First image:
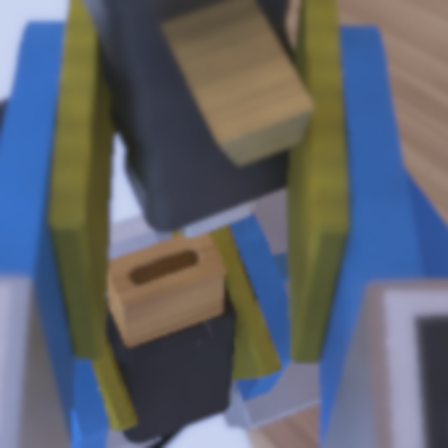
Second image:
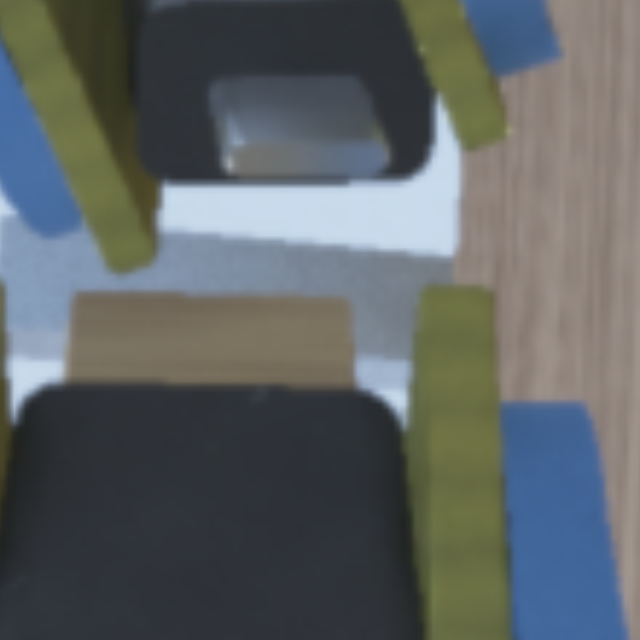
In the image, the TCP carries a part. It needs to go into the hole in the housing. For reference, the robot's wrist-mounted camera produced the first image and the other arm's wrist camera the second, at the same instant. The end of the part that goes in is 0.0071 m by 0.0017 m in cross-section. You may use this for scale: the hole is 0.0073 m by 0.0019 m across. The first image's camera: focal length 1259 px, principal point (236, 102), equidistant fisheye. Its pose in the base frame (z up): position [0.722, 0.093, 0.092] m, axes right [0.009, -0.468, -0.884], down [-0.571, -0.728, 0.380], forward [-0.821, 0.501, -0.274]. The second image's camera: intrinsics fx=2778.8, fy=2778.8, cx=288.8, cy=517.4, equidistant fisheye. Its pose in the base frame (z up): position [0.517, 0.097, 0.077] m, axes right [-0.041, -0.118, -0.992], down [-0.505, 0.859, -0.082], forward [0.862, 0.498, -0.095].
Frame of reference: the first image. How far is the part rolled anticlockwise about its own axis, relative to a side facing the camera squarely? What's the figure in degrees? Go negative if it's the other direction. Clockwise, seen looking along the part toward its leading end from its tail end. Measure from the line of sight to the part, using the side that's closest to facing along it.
15
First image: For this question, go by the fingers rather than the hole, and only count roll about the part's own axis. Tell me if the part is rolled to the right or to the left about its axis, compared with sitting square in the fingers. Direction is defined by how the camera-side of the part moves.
right
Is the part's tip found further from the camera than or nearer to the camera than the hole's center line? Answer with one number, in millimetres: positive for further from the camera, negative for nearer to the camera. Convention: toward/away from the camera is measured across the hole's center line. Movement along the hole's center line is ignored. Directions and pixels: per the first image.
-1.6
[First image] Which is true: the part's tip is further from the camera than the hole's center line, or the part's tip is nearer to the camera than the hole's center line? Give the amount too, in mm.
nearer, 1.6 mm
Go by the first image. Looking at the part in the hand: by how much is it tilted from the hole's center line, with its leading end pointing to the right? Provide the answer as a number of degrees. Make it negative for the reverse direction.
5
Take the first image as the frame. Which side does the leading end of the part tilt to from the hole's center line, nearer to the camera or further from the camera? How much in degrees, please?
0°
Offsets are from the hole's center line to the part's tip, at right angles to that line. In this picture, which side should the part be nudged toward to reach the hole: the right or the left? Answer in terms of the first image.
It should be nudged toward the left.
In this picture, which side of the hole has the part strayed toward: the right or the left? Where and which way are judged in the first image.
It has strayed toward the right.
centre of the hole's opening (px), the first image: (164, 266)
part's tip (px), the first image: (217, 219)
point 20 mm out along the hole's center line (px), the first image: (161, 153)
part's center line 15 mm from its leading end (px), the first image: (204, 123)
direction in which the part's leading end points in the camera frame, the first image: [0.06, 0.58, 0.81]
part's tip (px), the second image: (307, 160)
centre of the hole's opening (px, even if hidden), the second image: (209, 355)
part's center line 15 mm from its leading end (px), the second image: (274, 48)
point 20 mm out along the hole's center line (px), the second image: (214, 156)
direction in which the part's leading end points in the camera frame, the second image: [0.10, 0.47, -0.88]
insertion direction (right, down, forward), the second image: [0.01, 0.50, -0.86]
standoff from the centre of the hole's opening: 11.9 mm
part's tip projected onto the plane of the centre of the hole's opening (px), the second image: (314, 280)
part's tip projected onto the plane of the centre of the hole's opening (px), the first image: (215, 280)
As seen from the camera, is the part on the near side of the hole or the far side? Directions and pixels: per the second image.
near
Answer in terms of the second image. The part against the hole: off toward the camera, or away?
toward the camera
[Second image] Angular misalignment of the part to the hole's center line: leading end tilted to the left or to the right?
right
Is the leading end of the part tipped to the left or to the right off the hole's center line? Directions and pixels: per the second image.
right
